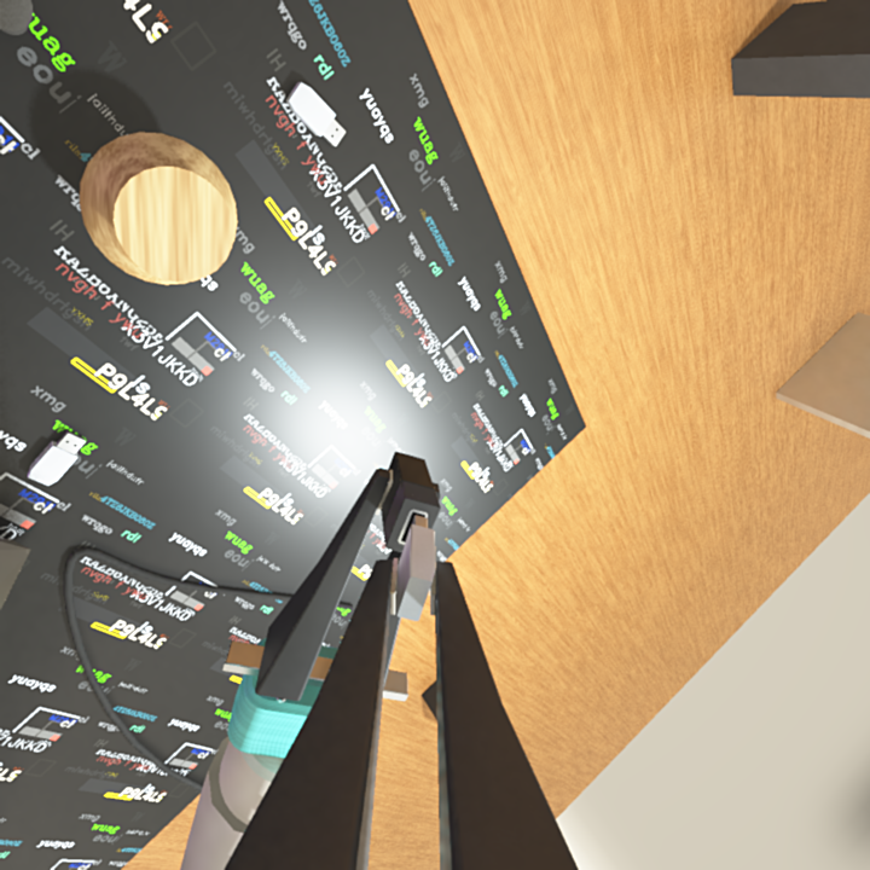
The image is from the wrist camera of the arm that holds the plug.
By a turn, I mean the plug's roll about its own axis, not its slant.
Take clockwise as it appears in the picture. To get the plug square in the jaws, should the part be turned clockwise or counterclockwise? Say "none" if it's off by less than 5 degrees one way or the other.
Counterclockwise
